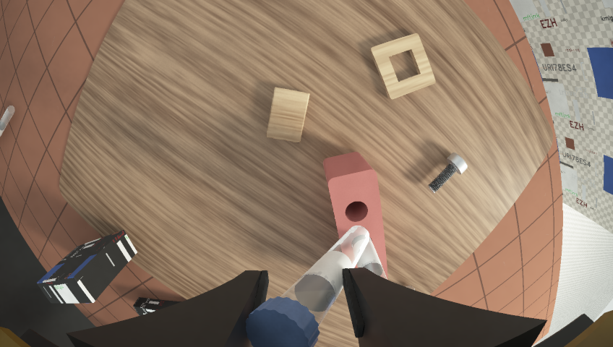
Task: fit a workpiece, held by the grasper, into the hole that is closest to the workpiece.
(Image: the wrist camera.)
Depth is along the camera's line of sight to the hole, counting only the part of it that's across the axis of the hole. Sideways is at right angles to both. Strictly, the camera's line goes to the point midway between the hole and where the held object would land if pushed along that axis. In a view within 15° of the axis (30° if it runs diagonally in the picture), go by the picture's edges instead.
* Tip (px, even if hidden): (358, 236)
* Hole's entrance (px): (356, 211)
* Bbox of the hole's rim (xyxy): [345, 201, 367, 221]
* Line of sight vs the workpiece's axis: 18.0°
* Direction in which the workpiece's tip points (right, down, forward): [0.37, -0.02, 0.93]
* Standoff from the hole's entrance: 12.6 mm
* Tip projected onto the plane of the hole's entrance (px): (354, 224)
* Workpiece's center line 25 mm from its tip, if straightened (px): (369, 267)
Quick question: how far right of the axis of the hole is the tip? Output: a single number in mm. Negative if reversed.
-3.6
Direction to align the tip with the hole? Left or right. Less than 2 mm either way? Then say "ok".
Right
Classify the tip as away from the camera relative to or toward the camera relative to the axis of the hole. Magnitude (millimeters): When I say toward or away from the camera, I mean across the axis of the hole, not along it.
6.5 mm away
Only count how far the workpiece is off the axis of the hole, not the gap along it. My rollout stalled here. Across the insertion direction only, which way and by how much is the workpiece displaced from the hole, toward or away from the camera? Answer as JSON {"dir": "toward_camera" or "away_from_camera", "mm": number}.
{"dir": "away_from_camera", "mm": 6.5}
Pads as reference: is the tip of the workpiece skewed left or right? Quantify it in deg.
22.8° right
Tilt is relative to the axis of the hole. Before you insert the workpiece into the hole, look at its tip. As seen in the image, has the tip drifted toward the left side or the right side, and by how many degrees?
The right side, 14.1 degrees
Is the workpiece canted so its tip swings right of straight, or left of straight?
Right
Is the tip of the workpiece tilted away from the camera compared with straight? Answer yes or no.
yes
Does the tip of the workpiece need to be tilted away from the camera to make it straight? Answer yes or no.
no
